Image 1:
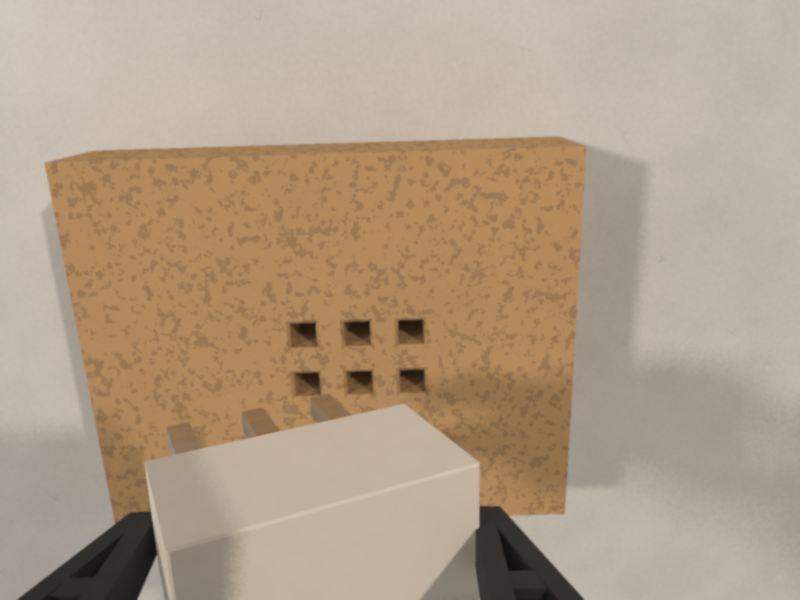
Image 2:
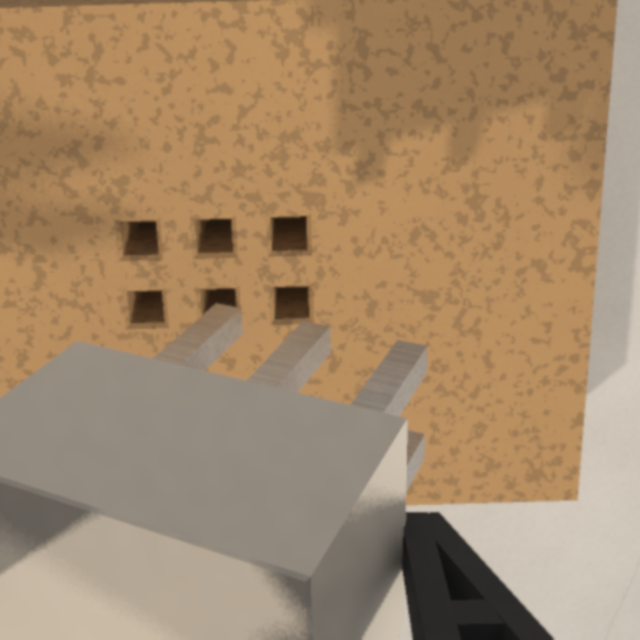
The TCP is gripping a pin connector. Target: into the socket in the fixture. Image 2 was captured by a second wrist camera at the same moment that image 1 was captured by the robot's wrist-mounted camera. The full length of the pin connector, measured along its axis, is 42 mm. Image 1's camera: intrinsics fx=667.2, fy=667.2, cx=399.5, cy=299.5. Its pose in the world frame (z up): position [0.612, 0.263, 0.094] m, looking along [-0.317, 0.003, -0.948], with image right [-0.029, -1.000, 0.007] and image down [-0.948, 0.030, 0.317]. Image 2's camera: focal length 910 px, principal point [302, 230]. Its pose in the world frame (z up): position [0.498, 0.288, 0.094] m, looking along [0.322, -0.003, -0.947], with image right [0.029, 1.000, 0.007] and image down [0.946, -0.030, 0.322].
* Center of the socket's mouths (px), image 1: [358, 359]
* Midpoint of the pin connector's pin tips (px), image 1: [255, 451]
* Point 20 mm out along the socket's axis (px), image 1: [353, 400]
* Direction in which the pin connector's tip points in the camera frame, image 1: [-0.44, -0.21, 0.88]
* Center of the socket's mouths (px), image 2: [216, 272]
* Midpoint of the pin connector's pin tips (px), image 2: [317, 379]
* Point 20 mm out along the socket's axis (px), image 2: [204, 324]
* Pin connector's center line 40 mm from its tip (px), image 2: [127, 612]
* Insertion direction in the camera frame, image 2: [-0.01, -0.32, 0.95]
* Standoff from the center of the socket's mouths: 38 mm
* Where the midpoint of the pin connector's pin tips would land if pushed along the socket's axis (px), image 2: [312, 268]
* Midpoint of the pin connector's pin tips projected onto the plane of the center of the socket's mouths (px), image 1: [289, 362]
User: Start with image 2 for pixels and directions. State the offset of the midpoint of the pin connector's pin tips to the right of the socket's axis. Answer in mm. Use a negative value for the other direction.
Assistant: 15
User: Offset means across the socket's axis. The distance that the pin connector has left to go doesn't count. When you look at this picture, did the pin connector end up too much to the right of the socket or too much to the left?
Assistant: right
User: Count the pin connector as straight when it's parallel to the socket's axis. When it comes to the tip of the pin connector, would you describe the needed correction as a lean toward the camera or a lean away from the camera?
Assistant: Away
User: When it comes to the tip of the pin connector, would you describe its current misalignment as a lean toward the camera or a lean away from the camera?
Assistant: Toward
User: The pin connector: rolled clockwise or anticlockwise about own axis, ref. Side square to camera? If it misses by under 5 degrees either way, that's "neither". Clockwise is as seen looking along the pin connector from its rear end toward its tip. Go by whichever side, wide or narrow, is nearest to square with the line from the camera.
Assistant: Anticlockwise
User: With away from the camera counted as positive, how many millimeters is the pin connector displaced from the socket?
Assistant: -2 mm
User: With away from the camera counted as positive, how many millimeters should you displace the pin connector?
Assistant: 2 mm
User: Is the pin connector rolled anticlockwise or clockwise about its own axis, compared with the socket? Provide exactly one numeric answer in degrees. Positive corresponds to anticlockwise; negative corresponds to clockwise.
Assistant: -1
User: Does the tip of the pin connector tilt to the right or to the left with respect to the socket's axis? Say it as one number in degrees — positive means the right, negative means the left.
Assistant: 25
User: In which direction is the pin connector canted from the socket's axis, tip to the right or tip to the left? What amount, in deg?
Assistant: Right, 25 degrees
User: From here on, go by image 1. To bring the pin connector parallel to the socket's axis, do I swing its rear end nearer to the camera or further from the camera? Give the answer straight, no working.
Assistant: Further
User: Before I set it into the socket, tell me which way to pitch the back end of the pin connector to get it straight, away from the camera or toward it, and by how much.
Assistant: Away from the camera by 12°
